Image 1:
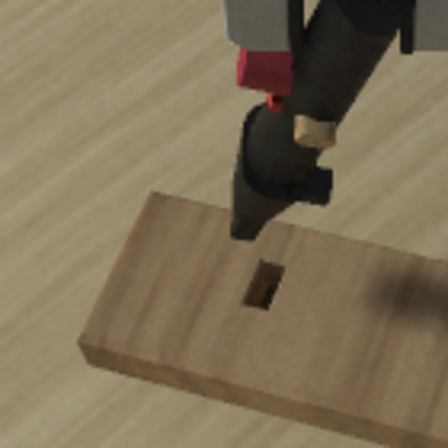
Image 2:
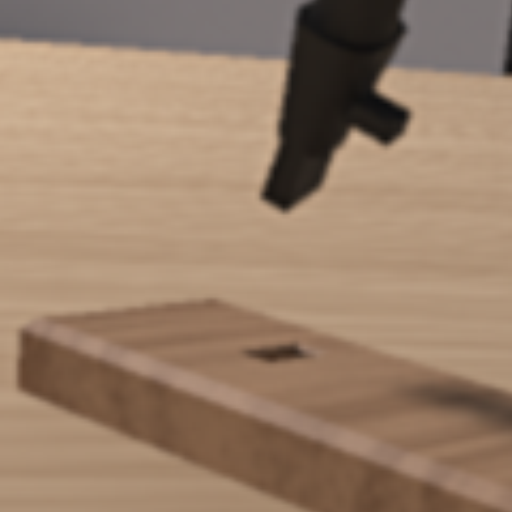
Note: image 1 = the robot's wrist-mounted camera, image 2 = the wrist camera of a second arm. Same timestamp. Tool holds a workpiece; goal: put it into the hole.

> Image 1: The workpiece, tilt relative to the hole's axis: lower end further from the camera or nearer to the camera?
further
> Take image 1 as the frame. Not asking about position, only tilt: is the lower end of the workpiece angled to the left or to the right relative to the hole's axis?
left
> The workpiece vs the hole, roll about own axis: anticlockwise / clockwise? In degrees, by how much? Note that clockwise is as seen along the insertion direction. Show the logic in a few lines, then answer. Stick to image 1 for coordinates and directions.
Across its lower end, its midline runs from [231, 212] to [253, 216]
Matched to the hole, that would run from [232, 209] to [253, 219]
So it's rolled about 18° anticlockwise
Answer: anticlockwise, 18°
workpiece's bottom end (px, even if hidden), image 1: [242, 214]
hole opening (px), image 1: [265, 283]
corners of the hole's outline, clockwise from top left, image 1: [262, 259], [286, 265], [268, 309], [244, 303]
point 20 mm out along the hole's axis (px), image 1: [251, 209]
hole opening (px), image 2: [284, 352]
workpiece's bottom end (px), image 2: [290, 194]
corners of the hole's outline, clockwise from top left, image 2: [244, 352], [298, 345], [323, 353], [269, 361]
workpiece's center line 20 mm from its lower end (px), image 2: [343, 46]
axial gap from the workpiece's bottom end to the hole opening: 19.3 mm
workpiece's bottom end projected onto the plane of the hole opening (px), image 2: [273, 351]
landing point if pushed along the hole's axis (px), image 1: [257, 285]
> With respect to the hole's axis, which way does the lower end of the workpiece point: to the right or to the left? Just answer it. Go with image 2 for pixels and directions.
left
